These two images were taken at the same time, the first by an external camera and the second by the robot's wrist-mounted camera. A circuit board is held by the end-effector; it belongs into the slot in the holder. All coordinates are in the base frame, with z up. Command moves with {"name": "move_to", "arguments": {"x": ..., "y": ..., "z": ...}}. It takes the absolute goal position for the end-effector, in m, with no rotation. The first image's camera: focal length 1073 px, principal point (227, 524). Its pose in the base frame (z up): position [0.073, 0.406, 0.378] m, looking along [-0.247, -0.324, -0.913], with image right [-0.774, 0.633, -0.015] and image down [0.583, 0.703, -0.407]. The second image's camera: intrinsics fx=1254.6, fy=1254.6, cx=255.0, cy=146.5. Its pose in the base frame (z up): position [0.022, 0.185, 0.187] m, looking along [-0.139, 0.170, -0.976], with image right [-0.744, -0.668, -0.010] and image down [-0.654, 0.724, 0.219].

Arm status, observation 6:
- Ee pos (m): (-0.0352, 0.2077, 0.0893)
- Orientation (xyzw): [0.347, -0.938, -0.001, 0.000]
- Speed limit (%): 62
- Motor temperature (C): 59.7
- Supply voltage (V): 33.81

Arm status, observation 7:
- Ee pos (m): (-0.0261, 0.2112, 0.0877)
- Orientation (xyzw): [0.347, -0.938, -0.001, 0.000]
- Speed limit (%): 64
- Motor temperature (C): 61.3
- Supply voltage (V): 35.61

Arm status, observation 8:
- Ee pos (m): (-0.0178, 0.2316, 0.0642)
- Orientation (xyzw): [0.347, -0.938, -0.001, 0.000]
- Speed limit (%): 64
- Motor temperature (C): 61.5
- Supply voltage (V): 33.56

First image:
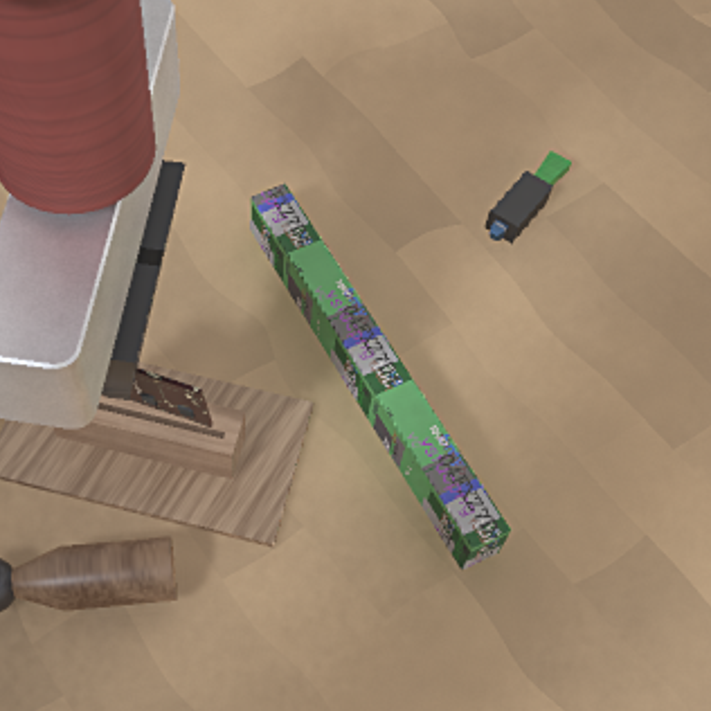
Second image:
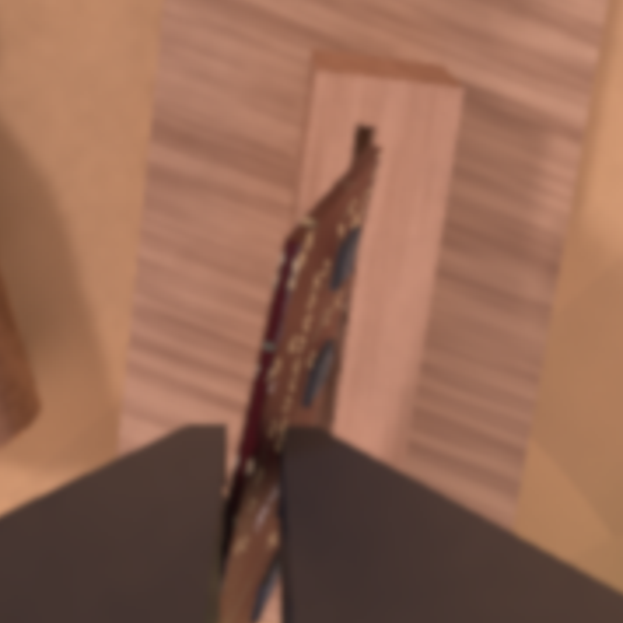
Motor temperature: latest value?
61.5 C
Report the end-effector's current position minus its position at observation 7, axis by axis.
(0.0083, 0.0204, -0.0235)
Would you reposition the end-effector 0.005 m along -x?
{"name": "move_to", "arguments": {"x": -0.0228, "y": 0.2316, "z": 0.0642}}
